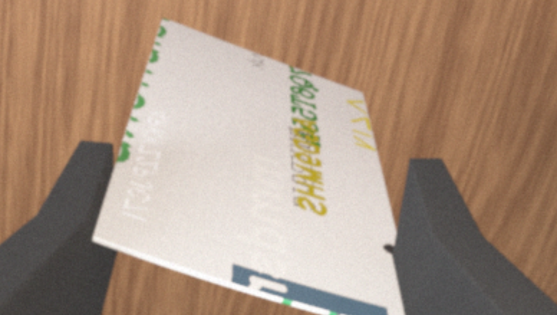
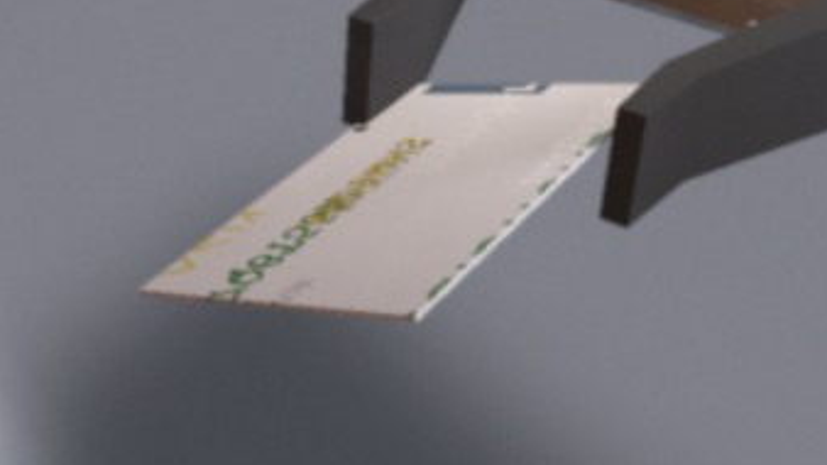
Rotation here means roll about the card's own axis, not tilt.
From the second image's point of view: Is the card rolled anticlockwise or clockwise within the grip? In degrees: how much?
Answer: 19 degrees anticlockwise

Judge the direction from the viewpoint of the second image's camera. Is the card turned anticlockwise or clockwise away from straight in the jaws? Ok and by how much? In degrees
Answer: 19 degrees anticlockwise

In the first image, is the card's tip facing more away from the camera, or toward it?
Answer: Away

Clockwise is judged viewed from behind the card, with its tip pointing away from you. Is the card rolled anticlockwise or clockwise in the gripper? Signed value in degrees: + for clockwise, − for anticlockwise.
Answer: 19
